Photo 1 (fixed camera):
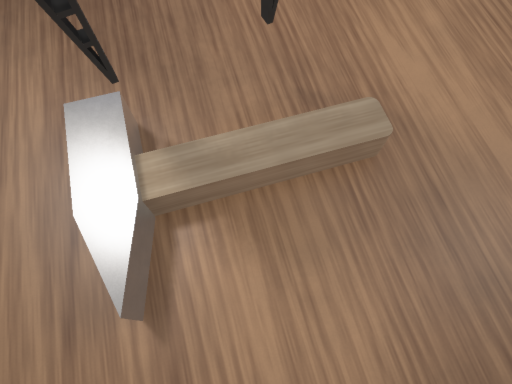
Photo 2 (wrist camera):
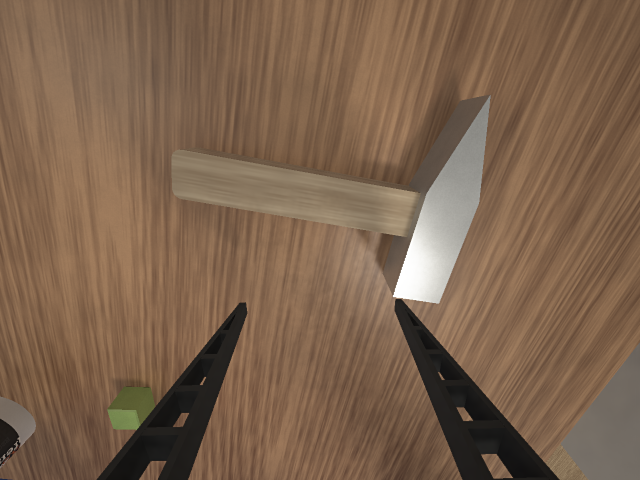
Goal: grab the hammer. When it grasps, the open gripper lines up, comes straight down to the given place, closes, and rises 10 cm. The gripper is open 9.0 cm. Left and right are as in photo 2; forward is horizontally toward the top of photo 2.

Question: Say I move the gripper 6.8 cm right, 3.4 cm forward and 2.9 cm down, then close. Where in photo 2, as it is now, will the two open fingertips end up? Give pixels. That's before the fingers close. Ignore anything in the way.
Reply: (354, 238) and (490, 235)

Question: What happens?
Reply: It's held firmly, and lifts cleanly.
